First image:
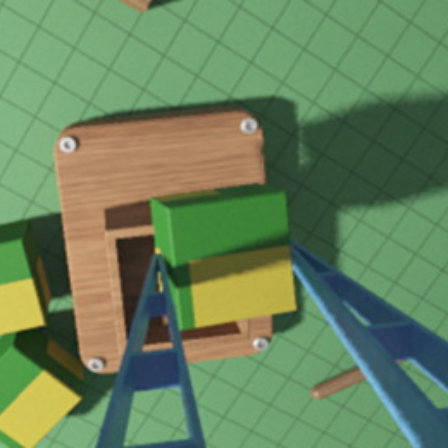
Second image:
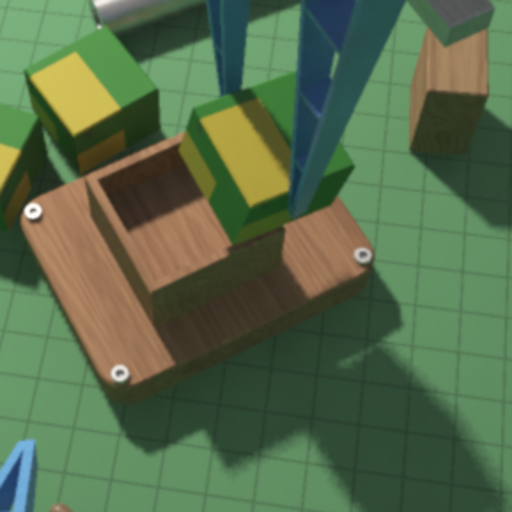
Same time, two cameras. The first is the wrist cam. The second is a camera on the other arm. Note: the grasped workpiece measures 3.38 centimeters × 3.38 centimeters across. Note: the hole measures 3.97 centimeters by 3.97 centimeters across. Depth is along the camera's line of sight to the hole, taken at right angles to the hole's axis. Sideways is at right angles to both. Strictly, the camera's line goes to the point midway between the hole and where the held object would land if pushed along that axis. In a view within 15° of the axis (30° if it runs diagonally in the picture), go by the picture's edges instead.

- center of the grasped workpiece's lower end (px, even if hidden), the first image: [208, 243]
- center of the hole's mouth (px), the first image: [180, 287]
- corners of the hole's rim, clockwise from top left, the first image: [114, 238], [235, 224], [241, 333], [127, 347]
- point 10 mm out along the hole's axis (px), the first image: [184, 300]
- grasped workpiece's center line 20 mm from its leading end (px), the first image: [228, 257]
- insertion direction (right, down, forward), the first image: [-0.08, -0.24, 0.97]
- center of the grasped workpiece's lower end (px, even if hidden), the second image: [254, 179]
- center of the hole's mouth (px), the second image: [183, 202]
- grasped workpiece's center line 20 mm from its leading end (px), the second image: [270, 144]
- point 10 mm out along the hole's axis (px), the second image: [183, 185]
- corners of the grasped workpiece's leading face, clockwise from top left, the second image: [181, 152], [274, 117], [327, 205], [232, 244]
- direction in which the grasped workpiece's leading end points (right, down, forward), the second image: [-0.15, 0.40, 0.90]
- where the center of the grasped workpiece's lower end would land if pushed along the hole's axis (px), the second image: [252, 199]
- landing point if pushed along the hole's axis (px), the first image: [202, 230]

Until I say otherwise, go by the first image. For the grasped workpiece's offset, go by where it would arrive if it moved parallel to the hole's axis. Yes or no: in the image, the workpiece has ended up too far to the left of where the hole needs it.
No

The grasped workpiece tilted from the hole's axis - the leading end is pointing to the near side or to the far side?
far side

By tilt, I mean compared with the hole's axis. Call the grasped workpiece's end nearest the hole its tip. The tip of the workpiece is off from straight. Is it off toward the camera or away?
away

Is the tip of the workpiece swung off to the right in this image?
No.

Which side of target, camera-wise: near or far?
Near.

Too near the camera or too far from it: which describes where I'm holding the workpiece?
Too near the camera.

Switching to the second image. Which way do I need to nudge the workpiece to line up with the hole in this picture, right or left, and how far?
Left, 21.0 mm

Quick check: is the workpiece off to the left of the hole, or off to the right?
It's off to the right.
